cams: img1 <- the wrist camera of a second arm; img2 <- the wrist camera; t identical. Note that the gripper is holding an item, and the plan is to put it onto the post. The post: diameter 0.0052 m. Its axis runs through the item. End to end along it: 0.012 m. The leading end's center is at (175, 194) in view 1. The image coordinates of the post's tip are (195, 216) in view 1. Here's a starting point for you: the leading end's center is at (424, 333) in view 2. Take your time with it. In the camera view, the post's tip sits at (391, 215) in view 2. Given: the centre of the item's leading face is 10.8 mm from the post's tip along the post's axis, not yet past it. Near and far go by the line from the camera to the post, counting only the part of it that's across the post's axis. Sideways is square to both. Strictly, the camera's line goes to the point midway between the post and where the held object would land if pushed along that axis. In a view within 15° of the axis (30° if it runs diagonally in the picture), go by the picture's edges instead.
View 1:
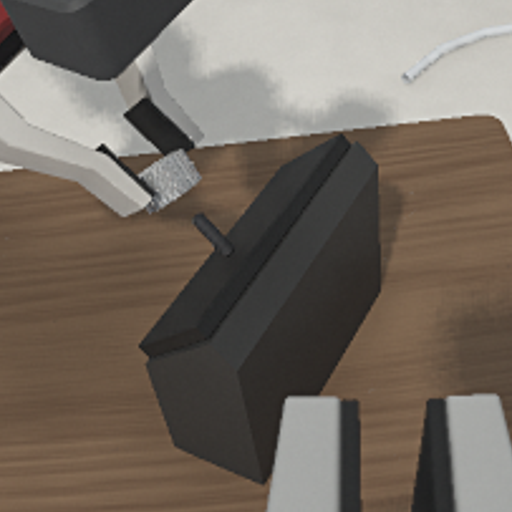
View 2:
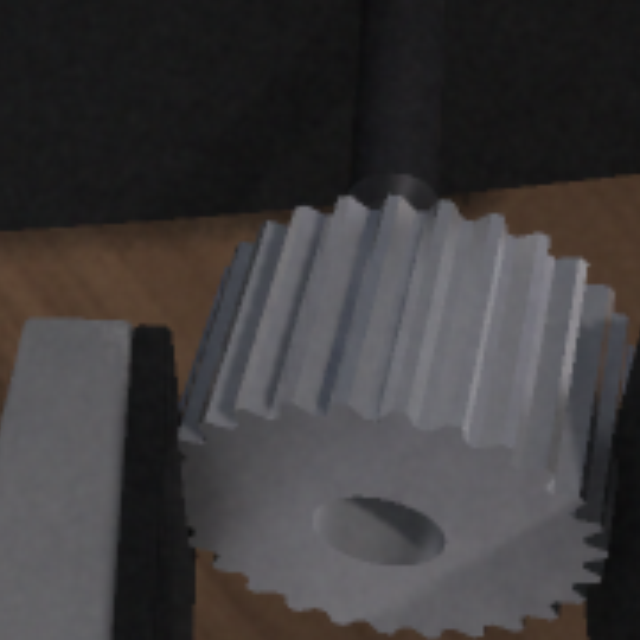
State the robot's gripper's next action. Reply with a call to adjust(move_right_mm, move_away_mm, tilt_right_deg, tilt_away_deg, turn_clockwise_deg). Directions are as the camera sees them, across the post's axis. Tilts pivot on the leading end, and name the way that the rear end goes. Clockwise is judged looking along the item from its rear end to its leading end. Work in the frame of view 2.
adjust(-2.0, 4.2, 8, 2, 0)
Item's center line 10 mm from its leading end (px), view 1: (158, 169)
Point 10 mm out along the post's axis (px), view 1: (176, 194)
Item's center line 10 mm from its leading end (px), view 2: (386, 499)
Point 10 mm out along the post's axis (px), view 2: (383, 363)
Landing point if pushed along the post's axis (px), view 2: (430, 169)
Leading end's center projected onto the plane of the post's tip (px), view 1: (196, 218)
